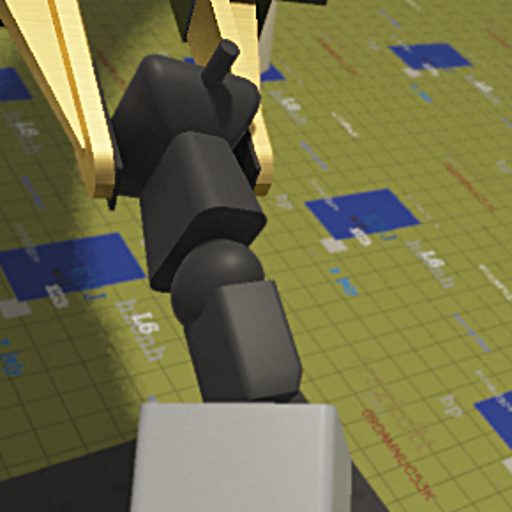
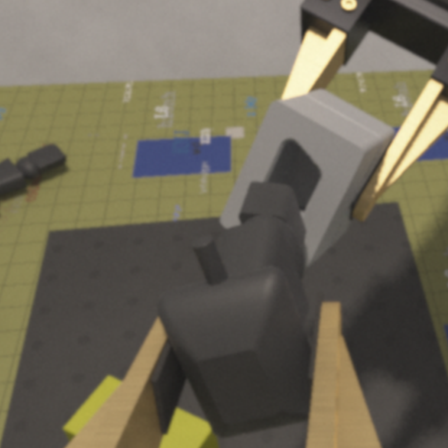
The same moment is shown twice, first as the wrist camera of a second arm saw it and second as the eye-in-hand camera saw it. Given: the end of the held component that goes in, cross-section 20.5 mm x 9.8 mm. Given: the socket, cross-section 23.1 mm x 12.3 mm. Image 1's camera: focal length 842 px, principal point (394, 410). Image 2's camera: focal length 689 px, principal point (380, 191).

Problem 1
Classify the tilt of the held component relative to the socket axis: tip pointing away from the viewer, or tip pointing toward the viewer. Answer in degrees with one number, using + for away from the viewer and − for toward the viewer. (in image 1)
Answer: -7

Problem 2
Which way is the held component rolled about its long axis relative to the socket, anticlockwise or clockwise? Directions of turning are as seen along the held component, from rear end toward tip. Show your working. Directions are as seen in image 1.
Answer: Across its tip, its midline runs from (232, 415) to (275, 414)
Matched to the socket, that would run from (230, 422) to (278, 407)
So it's rolled about 39° anticlockwise
Final answer: Anticlockwise

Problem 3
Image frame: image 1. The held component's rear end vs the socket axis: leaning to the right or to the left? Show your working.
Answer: Tip at (254, 415)
50 mm back along its center line: (181, 168)
If it were straight, that would be at (270, 144)
The difference has a component of 88.4 px to the left
At about 5.68 px/mm, that's 88.4 / 5.68 = 15.6 mm
Its rear end leans asin(15.6 / 50) = 18° that way, so its tip points to the right
Final answer: Left

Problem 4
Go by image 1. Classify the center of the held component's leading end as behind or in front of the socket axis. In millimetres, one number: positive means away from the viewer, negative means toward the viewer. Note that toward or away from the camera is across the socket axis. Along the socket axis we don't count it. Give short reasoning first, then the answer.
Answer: Image 1: tip at (254, 415), socket at (259, 436)
Image 2: tip at (281, 208), socket at (288, 188)
Let g be the gap along the axis, d the offset away from image 1's camera, and s the offset to the right in image 1
s ≈ -0.9 mm
In image 1 it looks 3.4 mm out along the axis: 0.97 g - 0.23 d = 3.4
In image 2 it looks 4.1 mm out along the axis: 0.43 g + 0.67 d + 0.6 s = 4.1
Solving: g = 4.5 mm, d = 4.1 mm
Final answer: 4.1
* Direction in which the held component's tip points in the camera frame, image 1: [0.32, 0.89, -0.32]
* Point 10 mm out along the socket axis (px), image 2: (273, 197)
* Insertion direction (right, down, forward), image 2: [0.25, -0.23, 0.94]
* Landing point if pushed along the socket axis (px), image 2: (288, 204)
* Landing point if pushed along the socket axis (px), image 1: (252, 441)
